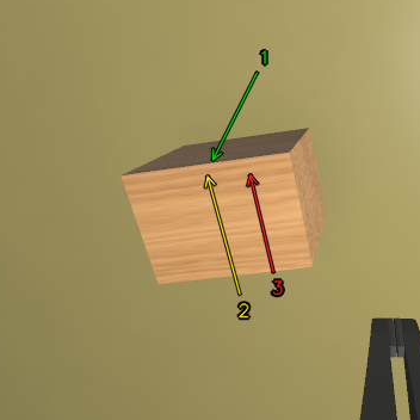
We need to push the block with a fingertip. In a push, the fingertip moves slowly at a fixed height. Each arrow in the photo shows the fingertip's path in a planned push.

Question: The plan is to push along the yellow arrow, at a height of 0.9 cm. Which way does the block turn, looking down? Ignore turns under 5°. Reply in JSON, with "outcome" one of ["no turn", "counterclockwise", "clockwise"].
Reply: {"outcome": "clockwise"}
